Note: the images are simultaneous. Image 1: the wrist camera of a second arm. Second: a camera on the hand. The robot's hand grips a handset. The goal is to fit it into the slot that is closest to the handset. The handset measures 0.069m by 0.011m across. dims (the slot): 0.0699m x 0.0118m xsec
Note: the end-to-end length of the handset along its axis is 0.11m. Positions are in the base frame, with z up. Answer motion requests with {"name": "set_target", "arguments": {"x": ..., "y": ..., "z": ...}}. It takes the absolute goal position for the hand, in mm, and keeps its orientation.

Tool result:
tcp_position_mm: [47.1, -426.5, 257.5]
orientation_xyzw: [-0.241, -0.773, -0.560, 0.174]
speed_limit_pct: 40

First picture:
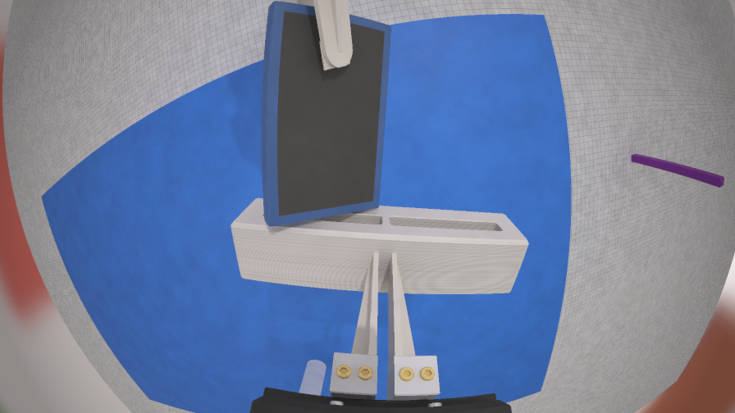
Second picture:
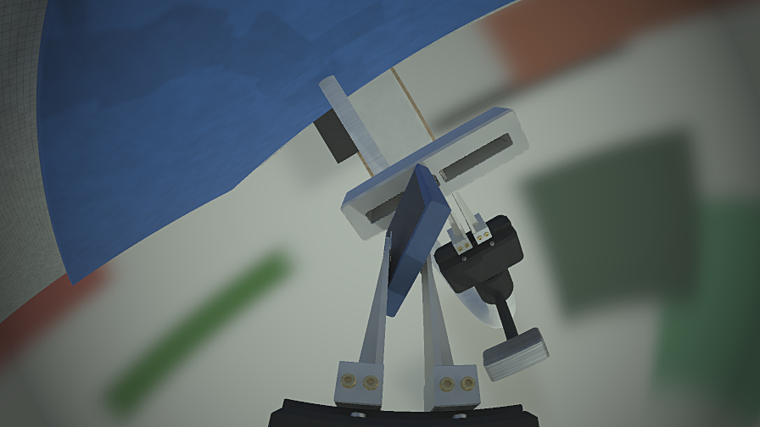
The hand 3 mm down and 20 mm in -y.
{"name": "set_target", "arguments": {"x": 47.1, "y": -446.5, "z": 254.5}}
